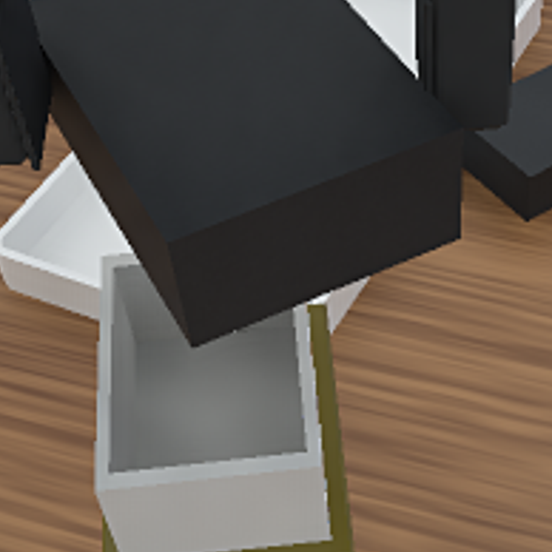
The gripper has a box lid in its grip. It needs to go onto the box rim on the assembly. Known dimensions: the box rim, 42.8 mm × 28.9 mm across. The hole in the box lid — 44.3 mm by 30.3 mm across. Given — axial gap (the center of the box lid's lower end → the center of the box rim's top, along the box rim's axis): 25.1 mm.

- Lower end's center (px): [242, 173]
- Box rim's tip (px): [203, 353]
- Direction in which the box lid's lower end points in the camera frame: [0.06, 0.55, 0.83]
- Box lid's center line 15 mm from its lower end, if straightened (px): [224, 63]
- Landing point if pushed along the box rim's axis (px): [266, 321]

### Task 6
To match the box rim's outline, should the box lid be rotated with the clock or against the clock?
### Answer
with

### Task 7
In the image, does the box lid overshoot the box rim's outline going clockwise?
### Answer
No.

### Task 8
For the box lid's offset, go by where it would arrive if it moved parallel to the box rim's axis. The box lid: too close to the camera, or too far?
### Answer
Too far

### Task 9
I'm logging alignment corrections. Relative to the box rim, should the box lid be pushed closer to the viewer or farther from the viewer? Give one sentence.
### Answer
It should be pushed closer to the viewer.

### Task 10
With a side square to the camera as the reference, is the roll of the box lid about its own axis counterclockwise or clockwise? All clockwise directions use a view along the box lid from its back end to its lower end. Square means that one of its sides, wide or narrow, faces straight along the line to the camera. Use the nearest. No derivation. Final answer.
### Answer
Counterclockwise

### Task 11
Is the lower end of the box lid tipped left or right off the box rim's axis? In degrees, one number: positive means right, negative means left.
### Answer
0.0

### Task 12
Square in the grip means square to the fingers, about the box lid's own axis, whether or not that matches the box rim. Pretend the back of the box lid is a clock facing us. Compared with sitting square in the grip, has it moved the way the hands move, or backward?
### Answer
It has moved backward, 25.1°.

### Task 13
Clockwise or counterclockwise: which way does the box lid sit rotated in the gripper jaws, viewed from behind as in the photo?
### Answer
Counterclockwise
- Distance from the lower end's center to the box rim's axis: 10.0 mm
